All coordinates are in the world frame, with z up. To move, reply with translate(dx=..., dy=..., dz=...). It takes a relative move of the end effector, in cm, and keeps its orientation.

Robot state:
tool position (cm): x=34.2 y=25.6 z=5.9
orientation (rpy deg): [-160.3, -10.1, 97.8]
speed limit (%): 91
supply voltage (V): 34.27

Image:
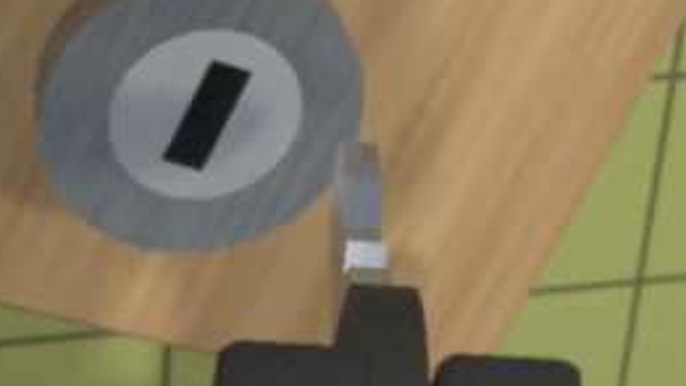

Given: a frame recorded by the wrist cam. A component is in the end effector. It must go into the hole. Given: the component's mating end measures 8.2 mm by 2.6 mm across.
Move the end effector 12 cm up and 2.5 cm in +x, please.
translate(dx=2.5, dy=0.0, dz=12.0)
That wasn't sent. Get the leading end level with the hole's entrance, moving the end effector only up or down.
translate(dx=0.0, dy=0.0, dz=-0.5)
